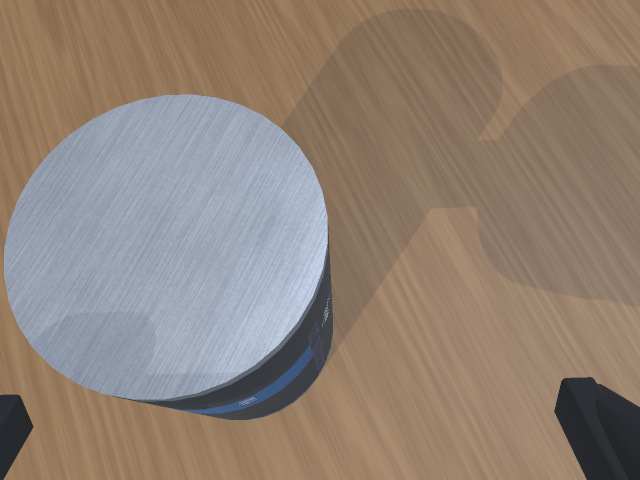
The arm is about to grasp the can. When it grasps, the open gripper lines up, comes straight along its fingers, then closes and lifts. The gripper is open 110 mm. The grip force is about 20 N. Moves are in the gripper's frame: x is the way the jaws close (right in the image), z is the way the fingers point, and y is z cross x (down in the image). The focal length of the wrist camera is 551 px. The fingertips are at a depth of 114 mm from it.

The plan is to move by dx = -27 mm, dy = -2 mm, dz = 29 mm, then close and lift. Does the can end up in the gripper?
Yes
